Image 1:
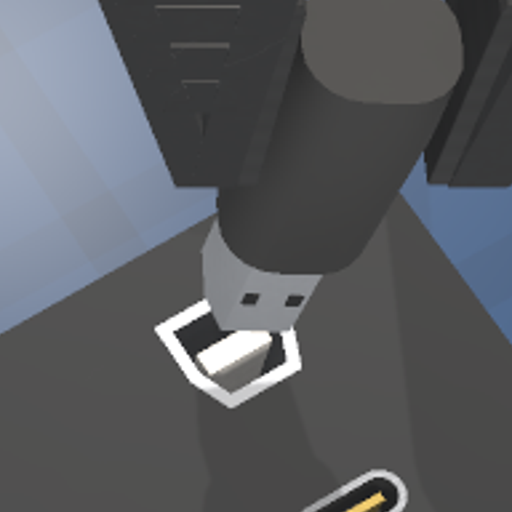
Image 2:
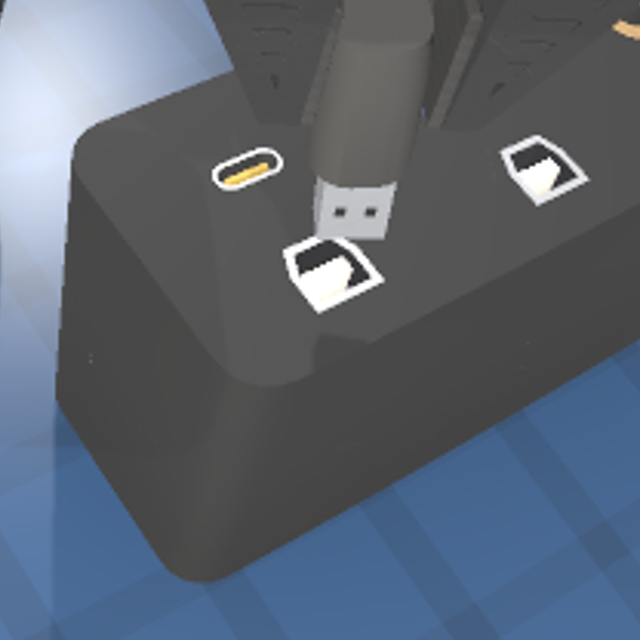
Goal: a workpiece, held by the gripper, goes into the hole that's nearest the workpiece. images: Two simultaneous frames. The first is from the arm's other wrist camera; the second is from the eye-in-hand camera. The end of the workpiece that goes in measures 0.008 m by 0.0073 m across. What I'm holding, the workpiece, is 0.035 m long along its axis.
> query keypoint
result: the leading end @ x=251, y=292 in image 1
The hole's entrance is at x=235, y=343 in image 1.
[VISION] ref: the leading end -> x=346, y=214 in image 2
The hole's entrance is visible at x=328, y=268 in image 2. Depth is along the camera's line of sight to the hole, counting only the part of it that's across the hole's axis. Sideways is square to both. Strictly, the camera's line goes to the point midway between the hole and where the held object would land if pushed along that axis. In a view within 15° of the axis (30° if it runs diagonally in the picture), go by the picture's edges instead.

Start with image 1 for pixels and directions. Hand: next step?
Swing the workpiece's tail end 5° left and 6° toward the camera, pivoting on its leading end. Twist it 30° counterclockwise, as seen from its tail end. Then slide it straight in.
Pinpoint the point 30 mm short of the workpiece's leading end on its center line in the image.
x=360, y=81
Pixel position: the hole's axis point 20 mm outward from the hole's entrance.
x=266, y=243
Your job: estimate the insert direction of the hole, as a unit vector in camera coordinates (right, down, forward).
[0.05, 0.26, 0.96]
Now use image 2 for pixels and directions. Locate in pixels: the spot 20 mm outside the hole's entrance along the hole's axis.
x=364, y=164
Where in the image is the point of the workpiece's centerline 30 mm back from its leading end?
x=374, y=45
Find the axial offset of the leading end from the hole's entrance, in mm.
10.8 mm
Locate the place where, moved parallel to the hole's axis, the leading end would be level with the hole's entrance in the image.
x=328, y=267
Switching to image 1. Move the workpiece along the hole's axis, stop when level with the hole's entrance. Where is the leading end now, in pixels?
x=235, y=343
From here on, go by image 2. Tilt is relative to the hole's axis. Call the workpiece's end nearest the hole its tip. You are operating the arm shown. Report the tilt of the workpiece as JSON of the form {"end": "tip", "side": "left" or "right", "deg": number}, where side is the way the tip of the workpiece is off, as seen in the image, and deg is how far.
{"end": "tip", "side": "right", "deg": 5}
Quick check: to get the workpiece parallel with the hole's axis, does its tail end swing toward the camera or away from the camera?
Away
